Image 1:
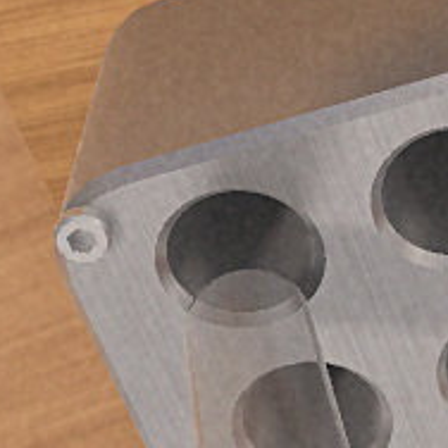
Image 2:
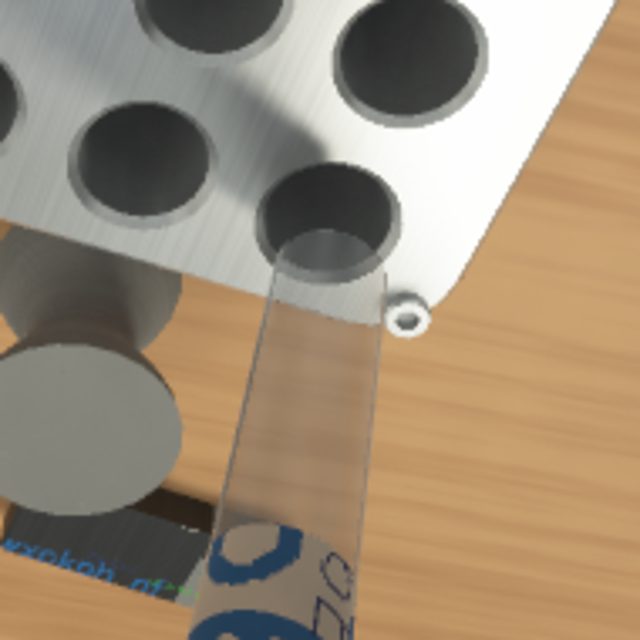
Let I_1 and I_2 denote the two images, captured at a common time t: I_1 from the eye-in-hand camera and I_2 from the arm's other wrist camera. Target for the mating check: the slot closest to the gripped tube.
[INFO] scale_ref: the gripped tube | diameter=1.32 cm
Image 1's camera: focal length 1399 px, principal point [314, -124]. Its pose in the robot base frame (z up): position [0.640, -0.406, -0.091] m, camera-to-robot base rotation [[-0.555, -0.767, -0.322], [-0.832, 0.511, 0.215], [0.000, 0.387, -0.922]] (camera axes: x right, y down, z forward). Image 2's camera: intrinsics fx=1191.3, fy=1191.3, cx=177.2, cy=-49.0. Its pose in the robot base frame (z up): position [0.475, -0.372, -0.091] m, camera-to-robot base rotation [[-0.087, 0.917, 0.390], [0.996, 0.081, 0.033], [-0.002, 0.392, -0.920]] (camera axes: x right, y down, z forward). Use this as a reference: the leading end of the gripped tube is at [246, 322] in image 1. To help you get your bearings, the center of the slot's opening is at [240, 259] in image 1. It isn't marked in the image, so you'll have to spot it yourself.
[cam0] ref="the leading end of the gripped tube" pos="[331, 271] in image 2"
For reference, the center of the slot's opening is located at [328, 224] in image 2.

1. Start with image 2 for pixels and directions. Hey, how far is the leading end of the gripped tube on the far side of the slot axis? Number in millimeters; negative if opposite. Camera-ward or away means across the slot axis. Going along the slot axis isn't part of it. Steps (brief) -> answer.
Image 2: tip at [331, 271], slot at [328, 224]
Image 1: tip at [246, 322], slot at [240, 259]
Let g be the gap along the axis, d the offset away from image 2's camera, and s the offset to the right in image 2
s ≈ -0.7 mm
In image 2 it looks 5.3 mm out along the axis: 0.6 g + 0.8 d = 5.3
In image 1 it looks 6.1 mm out along the axis: 0.62 g - 0.45 d + 0.64 s = 6.1
Solving: g = 10.0 mm, d = -0.8 mm
Final answer: -0.8
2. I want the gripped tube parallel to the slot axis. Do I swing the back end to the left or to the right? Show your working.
Tip at [331, 271]
30 mm back along its center line: [297, 472]
If it were straight, that would be at [368, 473]
The difference has a component of 69.4 px to the left
At about 10.55 px/mm, that's 69.4 / 10.55 = 6.6 mm
Its back end leans asin(6.6 / 30) = 13° that way, so its tip points to the right
Final answer: Right
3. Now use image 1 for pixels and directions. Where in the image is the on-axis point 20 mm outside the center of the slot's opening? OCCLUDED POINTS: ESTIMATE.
[230, 392]
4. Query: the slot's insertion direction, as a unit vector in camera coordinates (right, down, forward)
[0.00, -0.39, 0.92]
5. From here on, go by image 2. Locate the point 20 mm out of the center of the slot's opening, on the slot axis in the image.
[349, 334]
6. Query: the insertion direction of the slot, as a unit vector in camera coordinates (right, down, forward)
[0.00, -0.39, 0.92]
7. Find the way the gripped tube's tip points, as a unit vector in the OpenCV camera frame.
[0.22, -0.40, 0.89]
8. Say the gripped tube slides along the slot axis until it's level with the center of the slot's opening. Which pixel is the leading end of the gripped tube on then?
[322, 220]
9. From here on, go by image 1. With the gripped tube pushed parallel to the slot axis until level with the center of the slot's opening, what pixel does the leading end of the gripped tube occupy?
[250, 259]
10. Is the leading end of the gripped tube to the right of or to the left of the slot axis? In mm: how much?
Right, 1.1 mm
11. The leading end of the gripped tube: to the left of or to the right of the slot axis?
Right
